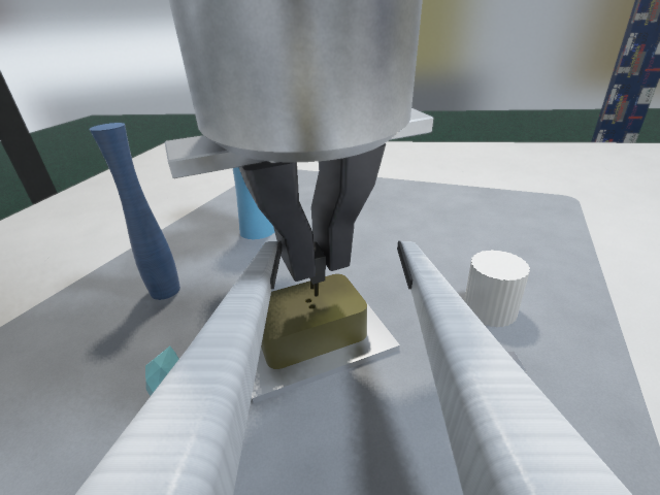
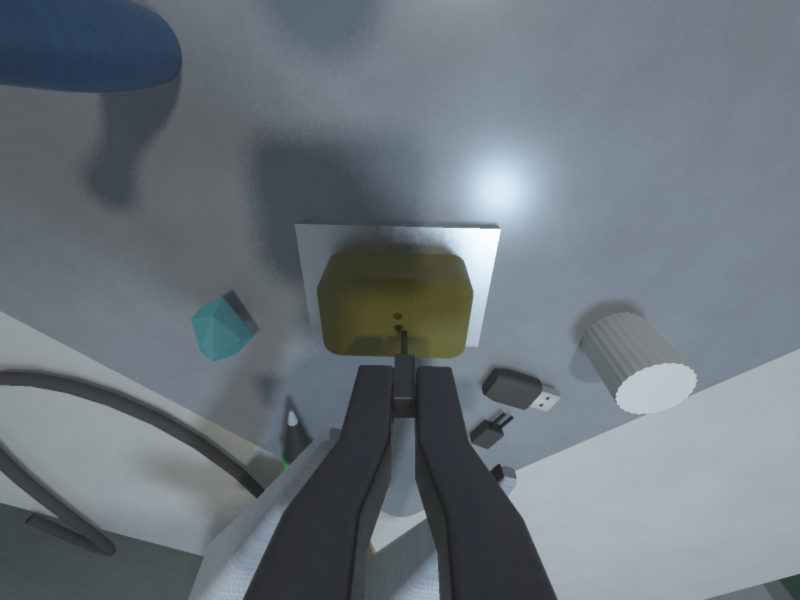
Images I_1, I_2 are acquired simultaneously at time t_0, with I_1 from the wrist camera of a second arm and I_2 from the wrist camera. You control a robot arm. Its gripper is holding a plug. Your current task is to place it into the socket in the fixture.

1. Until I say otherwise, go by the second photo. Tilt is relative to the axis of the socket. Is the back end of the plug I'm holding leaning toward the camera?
No.

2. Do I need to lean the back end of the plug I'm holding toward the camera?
Yes.

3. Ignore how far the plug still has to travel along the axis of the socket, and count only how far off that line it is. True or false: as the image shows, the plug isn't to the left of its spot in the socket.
True

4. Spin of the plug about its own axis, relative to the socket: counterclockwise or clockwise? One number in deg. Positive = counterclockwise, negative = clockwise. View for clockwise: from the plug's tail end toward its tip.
1

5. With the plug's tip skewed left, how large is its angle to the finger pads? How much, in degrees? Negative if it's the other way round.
1
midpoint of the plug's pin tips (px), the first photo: x=314, y=291
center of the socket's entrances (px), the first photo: x=310, y=303
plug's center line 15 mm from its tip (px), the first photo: x=314, y=268
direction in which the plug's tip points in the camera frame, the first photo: [-0.03, 0.76, 0.64]
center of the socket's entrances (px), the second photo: x=397, y=322
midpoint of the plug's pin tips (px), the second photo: x=404, y=337
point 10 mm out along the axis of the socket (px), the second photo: x=396, y=341
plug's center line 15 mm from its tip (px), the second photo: x=404, y=375
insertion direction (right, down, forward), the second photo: [0.02, -0.55, 0.83]
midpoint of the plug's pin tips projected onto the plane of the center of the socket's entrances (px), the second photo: x=404, y=324
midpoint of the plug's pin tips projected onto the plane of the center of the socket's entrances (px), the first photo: x=315, y=302
